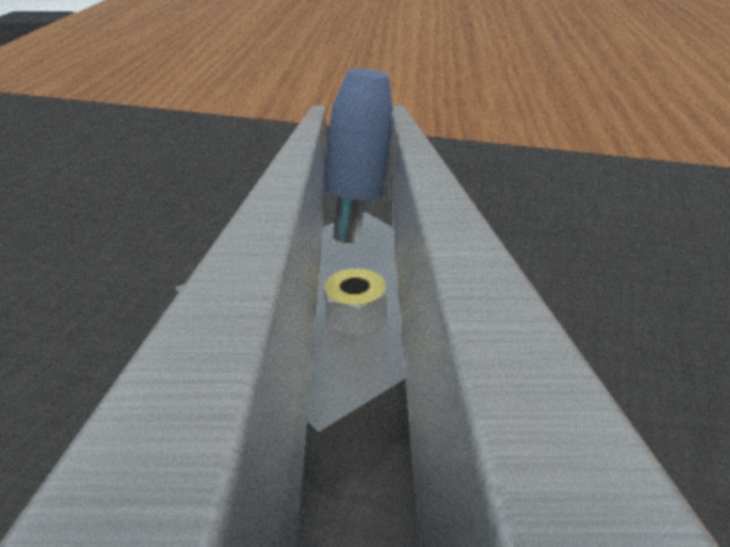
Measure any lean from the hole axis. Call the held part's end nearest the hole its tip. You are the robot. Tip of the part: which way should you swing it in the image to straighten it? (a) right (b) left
a
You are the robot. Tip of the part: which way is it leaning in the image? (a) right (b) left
b
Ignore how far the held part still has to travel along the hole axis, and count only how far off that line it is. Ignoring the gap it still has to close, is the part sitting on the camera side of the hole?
No
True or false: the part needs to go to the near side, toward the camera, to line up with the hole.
True
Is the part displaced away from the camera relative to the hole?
Yes
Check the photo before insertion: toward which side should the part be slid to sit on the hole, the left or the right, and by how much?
The right, 1.6 mm
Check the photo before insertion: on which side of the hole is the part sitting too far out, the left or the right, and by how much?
The left, 1.6 mm
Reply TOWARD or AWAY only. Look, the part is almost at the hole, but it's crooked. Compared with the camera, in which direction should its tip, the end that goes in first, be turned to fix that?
AWAY
